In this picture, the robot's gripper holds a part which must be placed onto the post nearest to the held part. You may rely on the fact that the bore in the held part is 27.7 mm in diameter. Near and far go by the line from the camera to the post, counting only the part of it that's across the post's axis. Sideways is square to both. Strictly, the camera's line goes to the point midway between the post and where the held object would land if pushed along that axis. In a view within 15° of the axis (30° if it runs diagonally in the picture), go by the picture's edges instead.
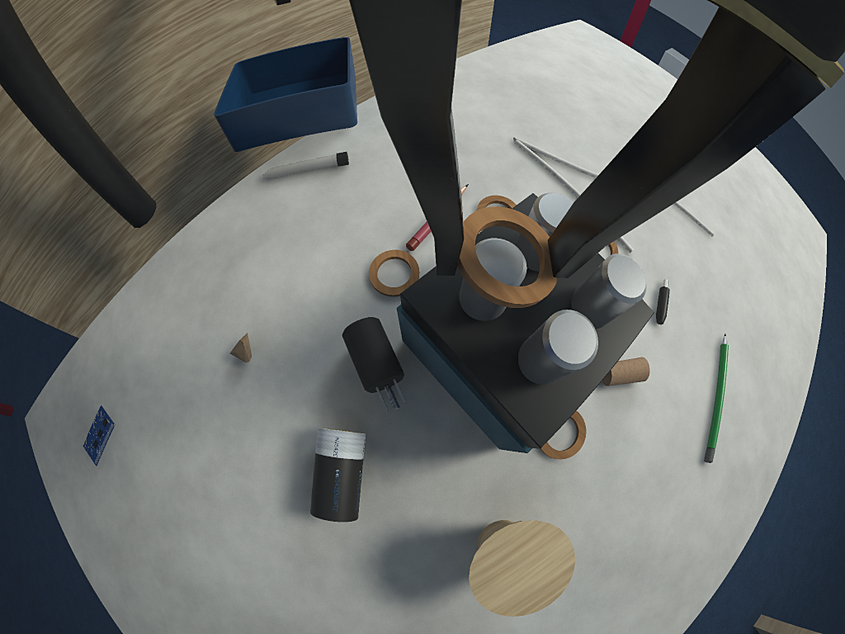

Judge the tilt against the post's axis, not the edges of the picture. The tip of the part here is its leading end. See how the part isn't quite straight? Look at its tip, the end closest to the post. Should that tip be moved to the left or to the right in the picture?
Right
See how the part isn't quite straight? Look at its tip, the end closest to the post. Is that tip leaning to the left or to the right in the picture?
Left
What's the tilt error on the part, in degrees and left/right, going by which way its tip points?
9° left
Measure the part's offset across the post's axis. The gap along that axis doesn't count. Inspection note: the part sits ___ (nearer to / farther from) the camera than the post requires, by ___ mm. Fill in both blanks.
Nearer to, 4 mm
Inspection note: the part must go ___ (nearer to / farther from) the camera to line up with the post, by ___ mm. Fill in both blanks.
Farther from, 4 mm
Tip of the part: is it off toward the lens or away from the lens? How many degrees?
Toward the lens, 5°
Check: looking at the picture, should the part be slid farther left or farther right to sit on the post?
Farther left
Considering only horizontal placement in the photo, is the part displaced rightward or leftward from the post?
It's displaced rightward.
